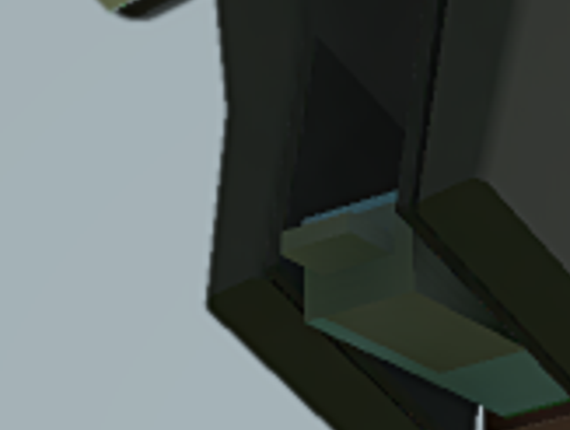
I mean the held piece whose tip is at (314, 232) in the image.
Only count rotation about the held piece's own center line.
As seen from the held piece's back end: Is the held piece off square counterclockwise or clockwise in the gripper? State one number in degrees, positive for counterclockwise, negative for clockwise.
7
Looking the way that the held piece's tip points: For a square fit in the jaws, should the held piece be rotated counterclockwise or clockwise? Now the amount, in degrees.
clockwise, 7°
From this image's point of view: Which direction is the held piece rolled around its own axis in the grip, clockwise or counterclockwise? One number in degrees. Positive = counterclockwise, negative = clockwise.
-7
